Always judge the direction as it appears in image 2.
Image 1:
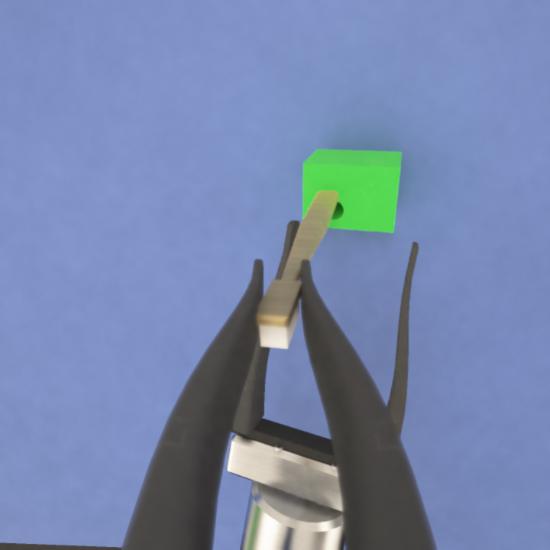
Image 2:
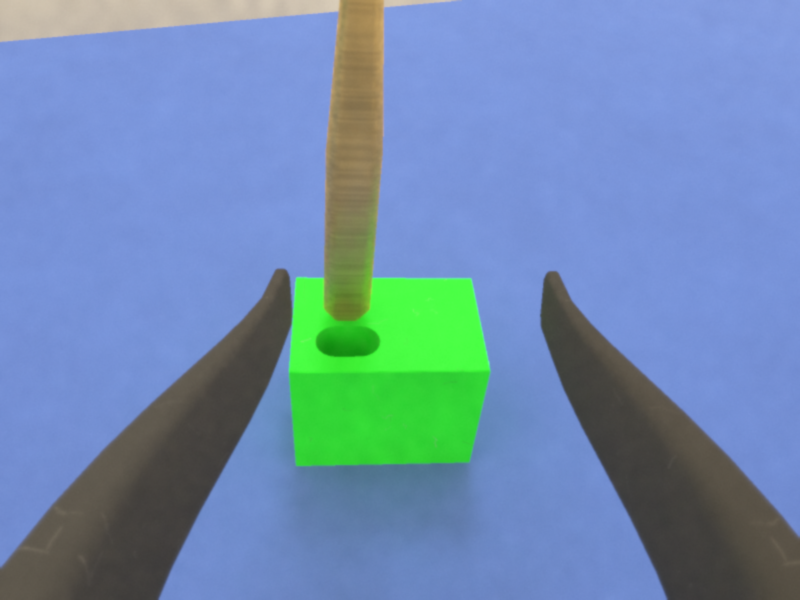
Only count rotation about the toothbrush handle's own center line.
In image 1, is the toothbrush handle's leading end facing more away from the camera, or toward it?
away
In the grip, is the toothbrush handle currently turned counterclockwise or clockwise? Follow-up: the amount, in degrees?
counterclockwise, 3°
